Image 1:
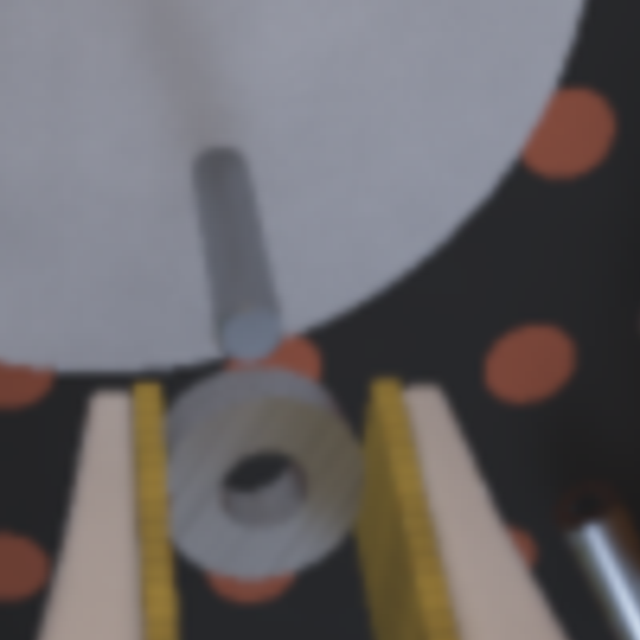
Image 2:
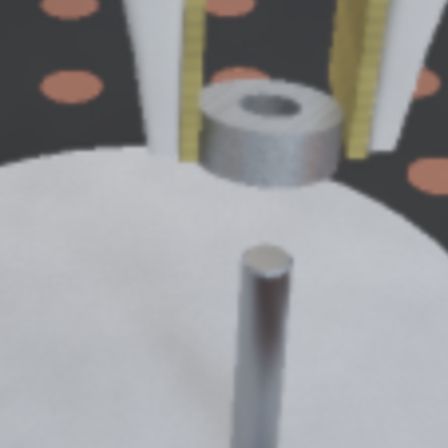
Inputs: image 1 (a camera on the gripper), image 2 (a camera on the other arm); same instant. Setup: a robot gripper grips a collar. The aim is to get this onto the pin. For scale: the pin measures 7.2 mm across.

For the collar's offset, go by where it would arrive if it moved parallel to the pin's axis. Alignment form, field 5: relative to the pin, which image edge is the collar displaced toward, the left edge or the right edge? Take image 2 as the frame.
Left edge
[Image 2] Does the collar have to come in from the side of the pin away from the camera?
No
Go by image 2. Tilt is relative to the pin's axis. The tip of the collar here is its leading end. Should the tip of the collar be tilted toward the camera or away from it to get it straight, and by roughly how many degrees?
Away from the camera, 11°
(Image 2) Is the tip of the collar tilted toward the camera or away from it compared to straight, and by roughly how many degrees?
Toward the camera, 11°
